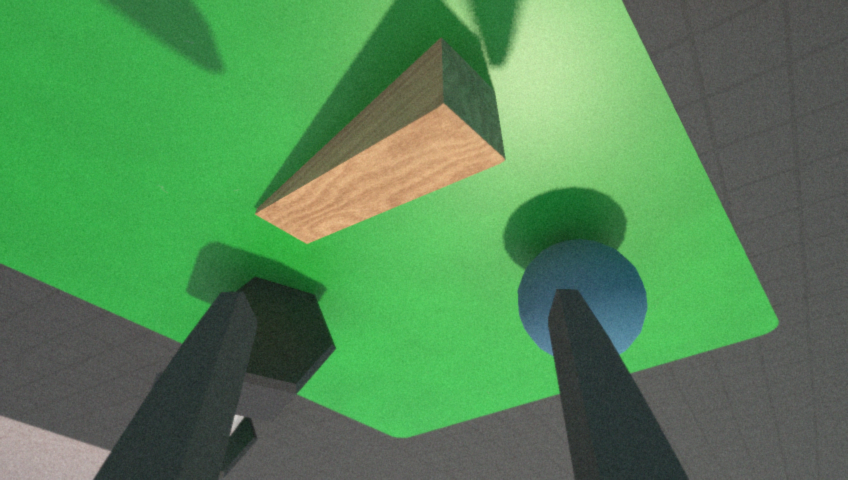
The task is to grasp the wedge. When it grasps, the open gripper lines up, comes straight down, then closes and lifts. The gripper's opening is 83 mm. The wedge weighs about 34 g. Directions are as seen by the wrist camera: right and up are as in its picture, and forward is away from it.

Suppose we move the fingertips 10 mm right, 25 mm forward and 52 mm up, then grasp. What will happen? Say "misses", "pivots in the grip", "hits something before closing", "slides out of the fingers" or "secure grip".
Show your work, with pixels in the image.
Open fingertips: (309, 137) and (564, 134)
Their height above the table: 16 mm
Way in: clear.
The fingers overlap it by 20 mm from their tips.
Width at the pads: 51 mm
Once gripped, the pads press on it head-on.
Weight: about 34 g
Center of mass: (387, 155), 18 mm horizontally from the middle of where it's gripped
The pads can hold that.
Answer: secure grip

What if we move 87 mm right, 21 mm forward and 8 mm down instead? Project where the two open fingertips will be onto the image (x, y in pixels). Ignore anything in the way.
(546, 320) and (811, 319)

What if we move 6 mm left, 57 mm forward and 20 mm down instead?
(284, 337) and (497, 336)
